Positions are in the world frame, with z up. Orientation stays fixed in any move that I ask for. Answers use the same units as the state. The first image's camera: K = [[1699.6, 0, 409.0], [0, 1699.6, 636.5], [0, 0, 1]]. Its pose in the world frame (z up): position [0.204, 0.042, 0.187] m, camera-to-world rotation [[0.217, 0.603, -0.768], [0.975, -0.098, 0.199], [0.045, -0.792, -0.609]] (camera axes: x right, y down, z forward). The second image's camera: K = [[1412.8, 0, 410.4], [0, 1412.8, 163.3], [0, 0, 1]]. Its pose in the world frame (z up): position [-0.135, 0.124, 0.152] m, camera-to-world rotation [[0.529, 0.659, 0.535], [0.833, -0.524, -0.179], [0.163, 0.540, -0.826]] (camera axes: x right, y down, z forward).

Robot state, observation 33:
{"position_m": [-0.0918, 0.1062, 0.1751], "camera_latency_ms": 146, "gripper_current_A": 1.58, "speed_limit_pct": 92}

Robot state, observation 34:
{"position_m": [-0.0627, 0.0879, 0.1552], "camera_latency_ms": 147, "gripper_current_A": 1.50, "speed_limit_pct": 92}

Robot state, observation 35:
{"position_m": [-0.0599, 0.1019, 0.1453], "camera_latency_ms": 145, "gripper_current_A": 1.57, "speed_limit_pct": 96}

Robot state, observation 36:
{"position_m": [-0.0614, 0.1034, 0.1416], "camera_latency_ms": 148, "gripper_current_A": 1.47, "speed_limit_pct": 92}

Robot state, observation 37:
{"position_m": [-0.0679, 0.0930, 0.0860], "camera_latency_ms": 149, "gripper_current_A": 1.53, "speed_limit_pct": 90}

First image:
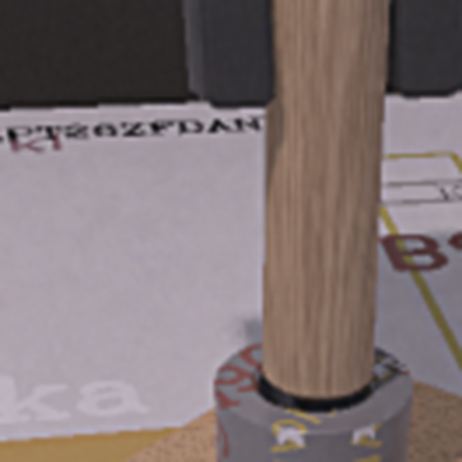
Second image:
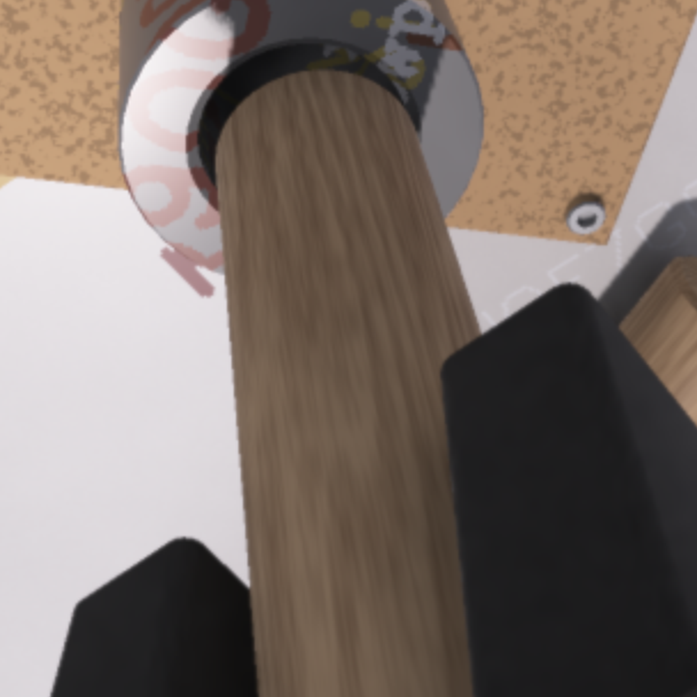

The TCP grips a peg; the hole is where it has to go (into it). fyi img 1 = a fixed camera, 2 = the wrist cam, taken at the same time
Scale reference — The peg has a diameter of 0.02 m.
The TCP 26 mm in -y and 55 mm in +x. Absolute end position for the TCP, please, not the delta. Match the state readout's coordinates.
[-0.0129, 0.0670, 0.0860]

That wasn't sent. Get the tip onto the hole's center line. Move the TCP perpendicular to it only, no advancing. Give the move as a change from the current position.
[-0.0010, -0.0006, 0.0000]

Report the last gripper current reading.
1.53 A

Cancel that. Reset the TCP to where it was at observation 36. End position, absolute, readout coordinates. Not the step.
[-0.0614, 0.1034, 0.1416]
